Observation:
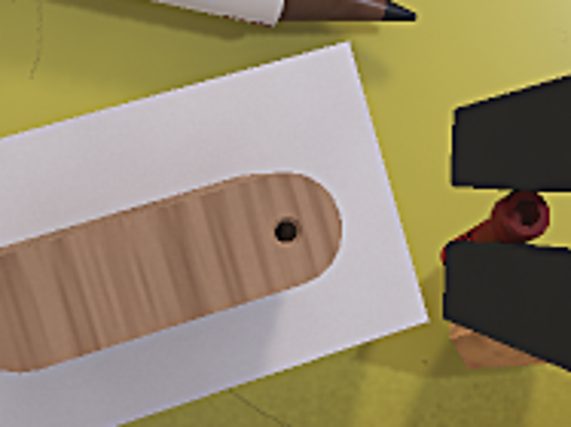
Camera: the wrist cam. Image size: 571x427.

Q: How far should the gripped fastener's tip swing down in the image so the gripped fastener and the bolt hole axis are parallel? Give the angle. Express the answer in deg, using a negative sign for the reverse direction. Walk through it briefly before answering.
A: Tip at (453, 257)
10 mm back along its center line: (488, 236)
If it were straight, that would be at (488, 262)
The difference has a component of 26.0 px up in the image
At about 10.56 px/mm, that's 26.0 / 10.56 = 2.5 mm
Its rear end leans asin(2.5 / 10) = 14° that way, so its tip points down in the image
So: -14
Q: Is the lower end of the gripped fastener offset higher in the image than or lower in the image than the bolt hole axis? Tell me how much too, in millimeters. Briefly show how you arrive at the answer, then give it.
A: Tip at (453, 257), bolt hole at (286, 232)
Gap along the axis ≈ 79.9 mm
Pushed straight in, it lands at (289, 232)
Its miss has a component of 0.2 px down in the image
Scale that way ≈ 6.21 px/mm
Offset = 0.2 / 6.21 = 0.0 mm
So: 0.0 mm
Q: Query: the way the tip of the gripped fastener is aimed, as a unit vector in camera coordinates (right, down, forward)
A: [-0.25, 0.23, 0.94]
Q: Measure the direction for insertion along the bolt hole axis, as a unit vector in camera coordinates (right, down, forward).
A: [-0.25, -0.02, 0.97]
